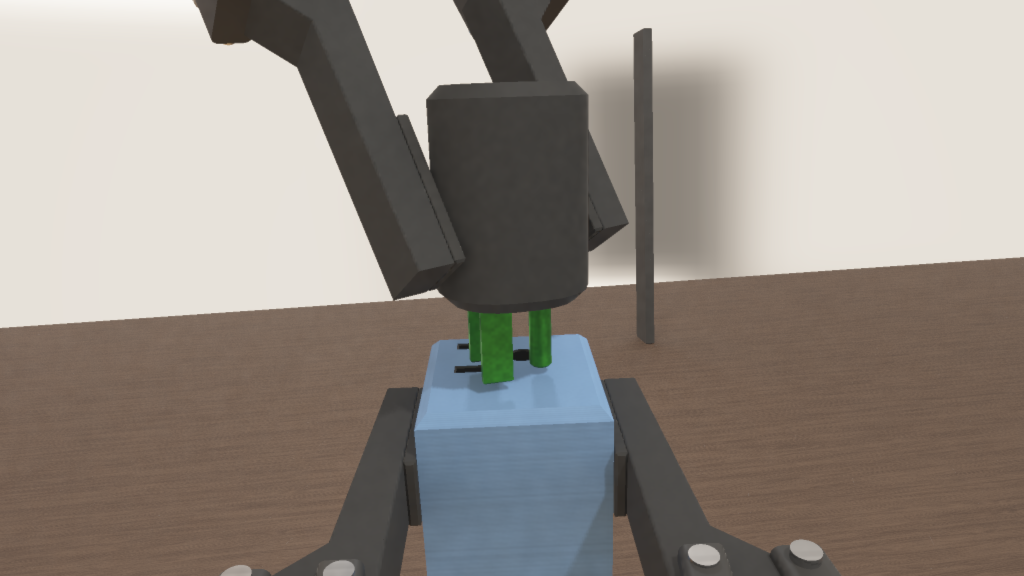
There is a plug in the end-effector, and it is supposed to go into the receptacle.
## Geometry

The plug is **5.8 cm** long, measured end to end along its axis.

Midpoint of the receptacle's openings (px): (496, 355)
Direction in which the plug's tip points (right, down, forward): [0.03, 0.97, 0.25]
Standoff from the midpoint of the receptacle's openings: 1.7 mm
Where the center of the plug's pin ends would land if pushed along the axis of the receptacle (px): (514, 375)

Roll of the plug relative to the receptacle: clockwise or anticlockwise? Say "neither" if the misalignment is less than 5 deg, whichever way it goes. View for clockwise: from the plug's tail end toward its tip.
Anticlockwise

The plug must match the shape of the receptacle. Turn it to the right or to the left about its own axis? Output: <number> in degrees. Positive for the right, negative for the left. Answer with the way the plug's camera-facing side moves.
-13

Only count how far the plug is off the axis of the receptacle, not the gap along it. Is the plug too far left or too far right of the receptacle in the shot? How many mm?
Right, 3.8 mm

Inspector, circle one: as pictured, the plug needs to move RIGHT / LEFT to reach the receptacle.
Left

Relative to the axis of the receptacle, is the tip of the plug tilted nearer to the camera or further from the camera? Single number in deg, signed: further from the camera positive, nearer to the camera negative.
-3

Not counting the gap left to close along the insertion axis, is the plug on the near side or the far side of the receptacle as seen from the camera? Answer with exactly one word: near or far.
near
